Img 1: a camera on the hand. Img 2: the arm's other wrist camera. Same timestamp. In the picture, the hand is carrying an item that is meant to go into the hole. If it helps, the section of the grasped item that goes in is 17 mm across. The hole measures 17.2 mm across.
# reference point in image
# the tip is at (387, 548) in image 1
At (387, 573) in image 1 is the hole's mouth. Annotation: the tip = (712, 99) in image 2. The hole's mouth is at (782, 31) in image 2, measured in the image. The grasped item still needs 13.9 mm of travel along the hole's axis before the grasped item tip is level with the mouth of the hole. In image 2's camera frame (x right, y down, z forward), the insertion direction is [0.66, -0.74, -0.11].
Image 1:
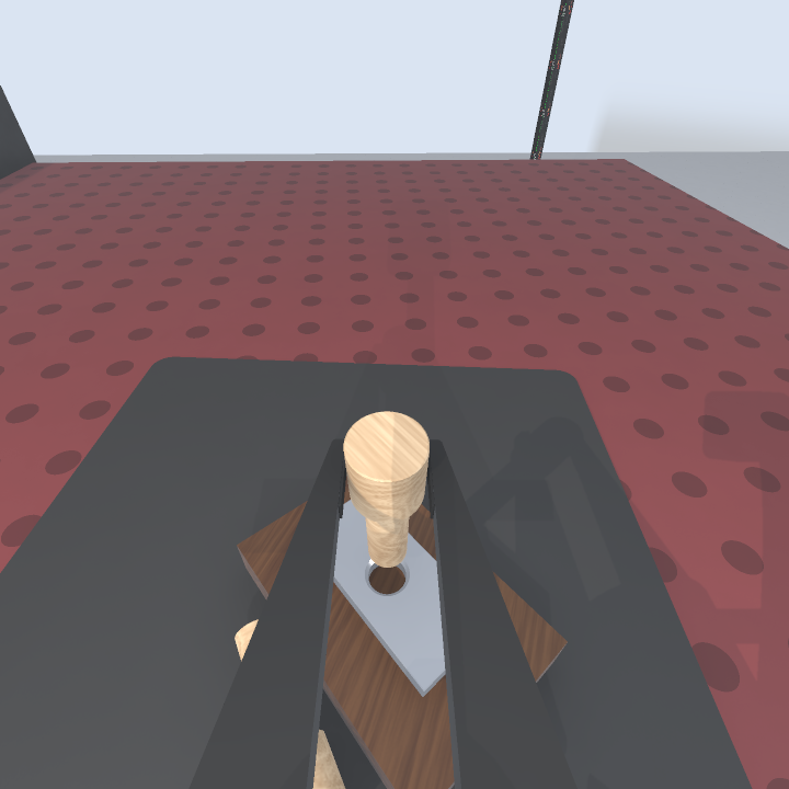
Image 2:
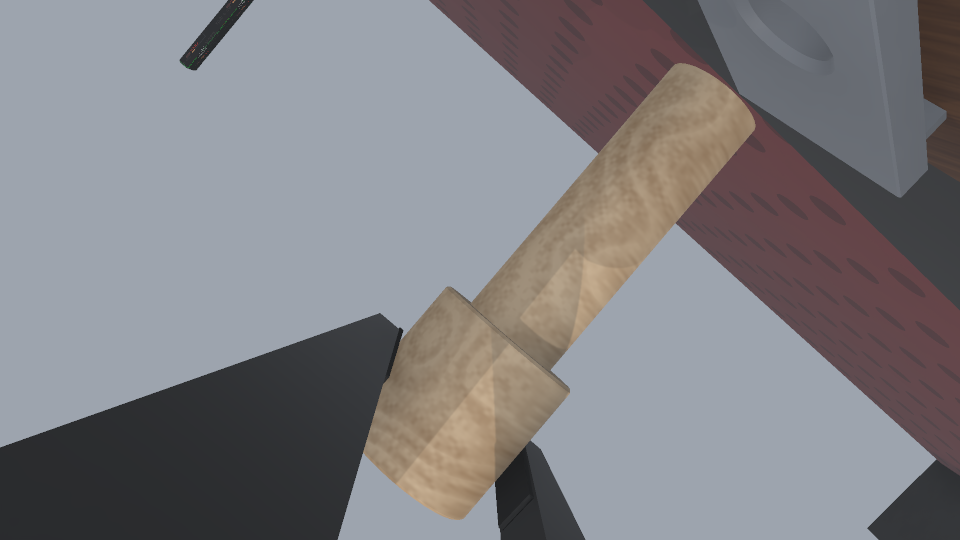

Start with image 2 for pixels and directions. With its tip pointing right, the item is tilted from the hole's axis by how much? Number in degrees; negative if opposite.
-2
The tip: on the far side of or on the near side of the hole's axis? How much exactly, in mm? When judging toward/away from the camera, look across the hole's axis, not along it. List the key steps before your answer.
Image 2: tip at (712, 99), hole at (782, 31)
Image 1: tip at (387, 548), hole at (387, 573)
Let g be the gap along the axis, d the offset away from image 2's camera, and s the offset to the right in image 2
s ≈ -0.9 mm
In image 2 it looks 14.6 mm out along the axis: 0.95 g + 0.31 d = 14.6
In image 1 it looks 10.4 mm out along the axis: 0.45 g + 0.87 d - 0.18 s = 10.4
Solving: g = 13.9 mm, d = 4.6 mm
Answer: 4.6 mm to the far side
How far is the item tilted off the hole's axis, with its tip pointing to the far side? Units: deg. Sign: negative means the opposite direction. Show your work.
If it were straight, the item would be seen about 78° from end-on
It's seen about 71° from end-on
Its rear end leans 78 - 71 = 7° to the near side, so its tip points to the far side
Answer: +7
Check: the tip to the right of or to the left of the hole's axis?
left
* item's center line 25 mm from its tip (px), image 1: (387, 522)
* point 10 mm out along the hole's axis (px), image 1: (387, 562)
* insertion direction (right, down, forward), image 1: [-0.02, 0.75, 0.66]
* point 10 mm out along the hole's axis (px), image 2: (738, 79)
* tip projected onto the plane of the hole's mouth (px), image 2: (771, 34)
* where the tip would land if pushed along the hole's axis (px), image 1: (387, 564)
